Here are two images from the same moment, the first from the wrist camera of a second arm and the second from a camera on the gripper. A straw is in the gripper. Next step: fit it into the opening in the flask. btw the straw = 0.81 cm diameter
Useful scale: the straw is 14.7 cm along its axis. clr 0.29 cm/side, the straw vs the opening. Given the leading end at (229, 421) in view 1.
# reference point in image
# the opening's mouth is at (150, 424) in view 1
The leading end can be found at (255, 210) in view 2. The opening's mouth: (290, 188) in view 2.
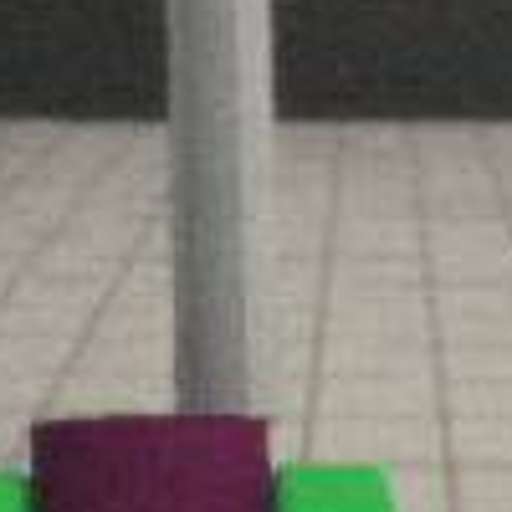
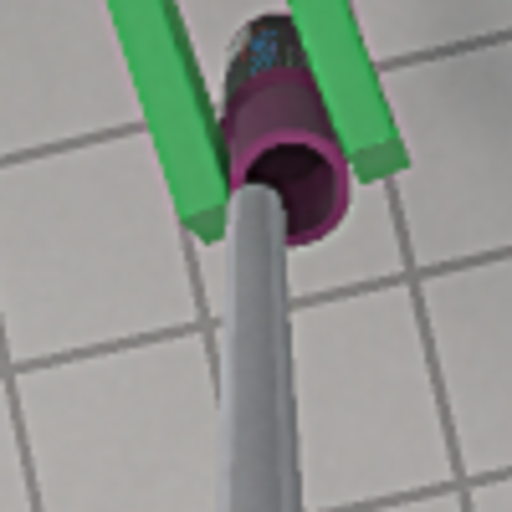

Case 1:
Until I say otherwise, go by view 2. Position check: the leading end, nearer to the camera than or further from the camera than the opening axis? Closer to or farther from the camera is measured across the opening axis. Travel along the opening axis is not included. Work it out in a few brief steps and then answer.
View 2: leading end at (255, 210), opening at (290, 188)
View 1: leading end at (229, 421), opening at (150, 424)
Let g be the gap along the axis, d the offset away from view 2's camera, and s the offset to the right in view 2
s ≈ -5.3 mm
In view 2 it looks 2.7 mm out along the axis: 0.27 g + 0.96 d + 0.04 s = 2.7
In view 1 it looks 0.1 mm out along the axis: 1.0 g - 0.07 d - 0.03 s = 0.1
Solving: g = 0.2 mm, d = 3.0 mm
Final answer: Further
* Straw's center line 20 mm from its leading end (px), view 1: (222, 164)
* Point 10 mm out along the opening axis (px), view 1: (147, 293)
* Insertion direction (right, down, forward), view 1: [0.02, 0.96, -0.28]
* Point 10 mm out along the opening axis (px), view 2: (292, 207)
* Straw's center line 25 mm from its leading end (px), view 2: (255, 263)
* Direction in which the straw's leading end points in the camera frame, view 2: [-0.04, -0.22, 0.98]
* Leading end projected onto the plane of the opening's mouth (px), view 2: (255, 210)
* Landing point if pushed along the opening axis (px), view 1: (229, 423)
